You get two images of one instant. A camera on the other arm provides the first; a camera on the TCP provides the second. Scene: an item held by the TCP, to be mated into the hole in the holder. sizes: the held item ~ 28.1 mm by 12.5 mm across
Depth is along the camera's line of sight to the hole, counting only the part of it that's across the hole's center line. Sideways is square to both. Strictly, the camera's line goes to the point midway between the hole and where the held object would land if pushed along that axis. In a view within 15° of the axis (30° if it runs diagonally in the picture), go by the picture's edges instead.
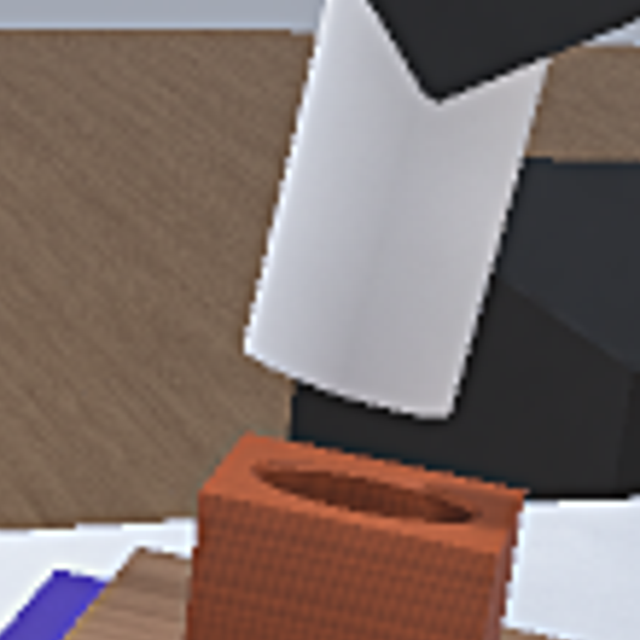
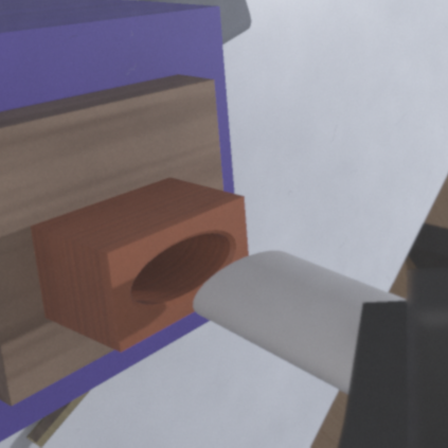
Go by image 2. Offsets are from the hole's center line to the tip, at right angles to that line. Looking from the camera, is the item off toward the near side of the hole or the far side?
Far side
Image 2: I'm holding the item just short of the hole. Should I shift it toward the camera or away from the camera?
I should shift it toward the camera.
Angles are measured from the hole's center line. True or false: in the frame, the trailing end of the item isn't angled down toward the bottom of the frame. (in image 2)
False
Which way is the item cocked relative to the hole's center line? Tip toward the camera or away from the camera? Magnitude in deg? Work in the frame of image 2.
7° away
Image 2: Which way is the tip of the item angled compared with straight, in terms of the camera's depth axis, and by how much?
Away from the camera, 7°
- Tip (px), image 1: (346, 378)
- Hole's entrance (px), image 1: (366, 490)
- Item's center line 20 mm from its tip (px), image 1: (383, 236)
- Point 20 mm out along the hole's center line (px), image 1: (384, 346)
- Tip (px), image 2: (246, 282)
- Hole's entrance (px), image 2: (187, 268)
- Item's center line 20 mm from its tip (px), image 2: (304, 309)
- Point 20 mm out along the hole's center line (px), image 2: (249, 289)
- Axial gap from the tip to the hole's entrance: 14.1 mm
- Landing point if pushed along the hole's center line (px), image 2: (203, 268)
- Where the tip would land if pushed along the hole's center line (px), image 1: (334, 478)
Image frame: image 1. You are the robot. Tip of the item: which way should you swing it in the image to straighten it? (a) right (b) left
a
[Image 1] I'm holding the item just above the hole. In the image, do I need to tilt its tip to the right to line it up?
Yes
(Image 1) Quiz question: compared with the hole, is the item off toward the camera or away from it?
Away from it
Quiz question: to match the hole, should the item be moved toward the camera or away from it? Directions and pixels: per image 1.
Toward it
